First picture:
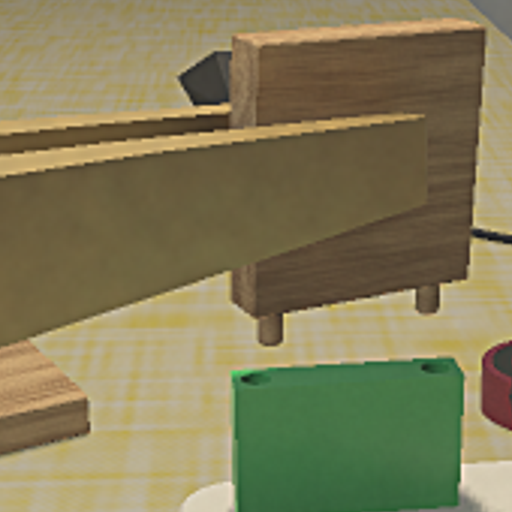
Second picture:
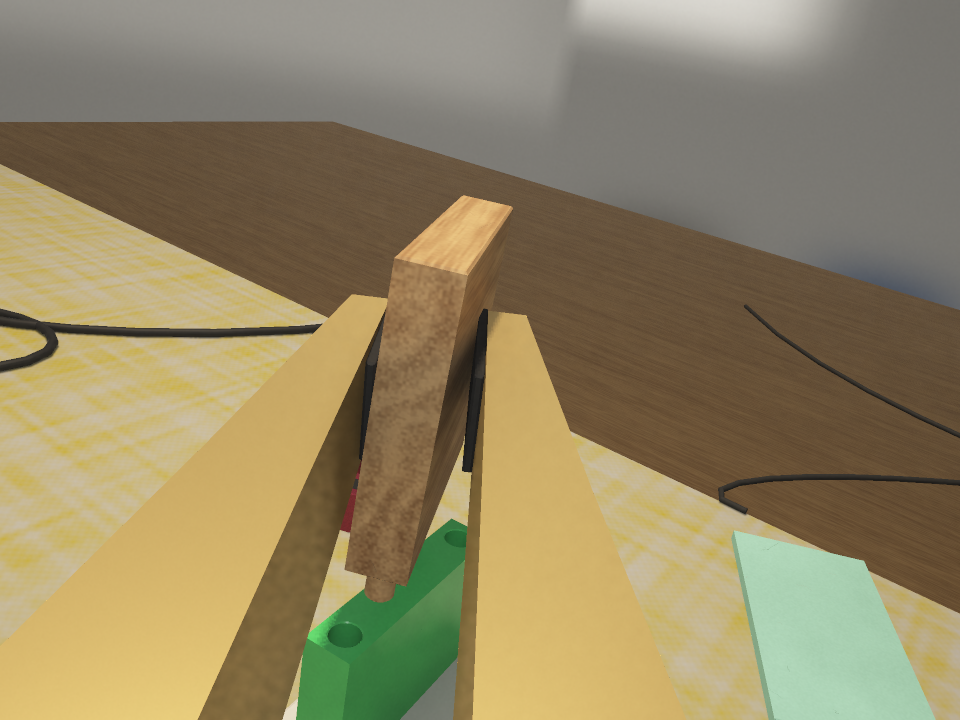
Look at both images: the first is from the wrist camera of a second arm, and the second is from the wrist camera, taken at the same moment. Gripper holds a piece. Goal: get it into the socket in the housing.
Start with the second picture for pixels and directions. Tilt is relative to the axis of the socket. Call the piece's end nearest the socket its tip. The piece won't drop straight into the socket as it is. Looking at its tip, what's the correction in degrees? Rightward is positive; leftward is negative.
+1.6°
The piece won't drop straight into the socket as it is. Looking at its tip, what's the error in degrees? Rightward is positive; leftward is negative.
-1.6°
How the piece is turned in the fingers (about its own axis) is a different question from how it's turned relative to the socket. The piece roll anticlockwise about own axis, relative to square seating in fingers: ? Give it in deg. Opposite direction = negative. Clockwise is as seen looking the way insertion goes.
-7.8
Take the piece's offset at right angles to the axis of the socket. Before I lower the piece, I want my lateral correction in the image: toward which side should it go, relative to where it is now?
The right.
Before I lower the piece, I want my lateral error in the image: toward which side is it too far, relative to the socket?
The left.
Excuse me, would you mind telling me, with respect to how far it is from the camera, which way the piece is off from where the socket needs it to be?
Too far from the camera
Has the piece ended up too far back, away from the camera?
Yes
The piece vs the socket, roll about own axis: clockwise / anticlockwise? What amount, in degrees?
anticlockwise, 21.1°
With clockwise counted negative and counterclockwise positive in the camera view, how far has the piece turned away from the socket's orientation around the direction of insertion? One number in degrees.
+21.1°
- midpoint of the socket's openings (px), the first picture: (346, 372)
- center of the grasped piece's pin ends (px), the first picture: (351, 327)
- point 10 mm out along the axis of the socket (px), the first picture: (347, 327)
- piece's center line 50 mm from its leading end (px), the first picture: (361, 82)
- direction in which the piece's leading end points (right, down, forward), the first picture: [-0.03, 0.92, 0.39]
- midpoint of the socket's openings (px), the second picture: (407, 581)
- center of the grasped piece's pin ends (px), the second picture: (405, 534)
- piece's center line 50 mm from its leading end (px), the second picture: (453, 284)
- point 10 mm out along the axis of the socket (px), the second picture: (414, 538)
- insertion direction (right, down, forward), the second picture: [-0.17, 0.90, 0.40]
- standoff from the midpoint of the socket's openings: 8.9 mm
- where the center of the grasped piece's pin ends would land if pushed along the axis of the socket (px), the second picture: (399, 571)
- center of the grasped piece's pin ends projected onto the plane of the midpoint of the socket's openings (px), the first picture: (350, 367)
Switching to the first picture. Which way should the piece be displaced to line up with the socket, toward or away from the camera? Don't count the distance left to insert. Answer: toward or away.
toward
